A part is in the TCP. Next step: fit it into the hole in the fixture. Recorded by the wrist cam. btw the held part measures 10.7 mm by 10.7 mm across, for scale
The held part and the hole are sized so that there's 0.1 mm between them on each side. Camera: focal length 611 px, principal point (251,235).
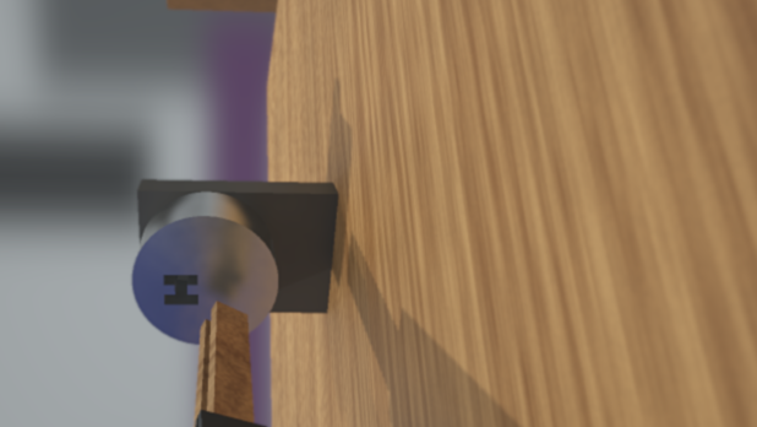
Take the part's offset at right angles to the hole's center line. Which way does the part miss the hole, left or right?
right

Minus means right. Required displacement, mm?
14 mm

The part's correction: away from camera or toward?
Toward the camera.

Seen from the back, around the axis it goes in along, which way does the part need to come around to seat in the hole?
Counterclockwise
